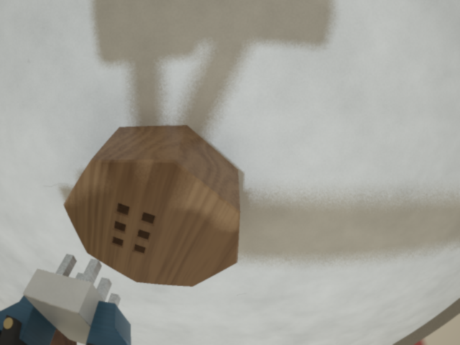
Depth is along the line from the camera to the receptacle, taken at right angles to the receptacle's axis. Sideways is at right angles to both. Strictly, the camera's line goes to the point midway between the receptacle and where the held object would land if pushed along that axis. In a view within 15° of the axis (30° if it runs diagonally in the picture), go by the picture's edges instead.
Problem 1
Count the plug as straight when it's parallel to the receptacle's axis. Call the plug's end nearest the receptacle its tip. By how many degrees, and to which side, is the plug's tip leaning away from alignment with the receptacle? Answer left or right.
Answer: 3 degrees, right

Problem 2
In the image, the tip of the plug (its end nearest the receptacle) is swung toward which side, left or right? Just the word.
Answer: right

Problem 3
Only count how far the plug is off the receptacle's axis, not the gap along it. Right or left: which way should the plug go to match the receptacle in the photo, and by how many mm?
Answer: Right, 8 mm

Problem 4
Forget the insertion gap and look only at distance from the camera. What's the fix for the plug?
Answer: Move it toward the camera.

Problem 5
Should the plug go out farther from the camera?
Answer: No

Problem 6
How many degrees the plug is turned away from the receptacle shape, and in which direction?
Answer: 23° counterclockwise

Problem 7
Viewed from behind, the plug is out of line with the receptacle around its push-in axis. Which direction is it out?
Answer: Counterclockwise

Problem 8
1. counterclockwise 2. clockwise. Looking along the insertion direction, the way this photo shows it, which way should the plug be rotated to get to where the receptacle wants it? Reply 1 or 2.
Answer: 2
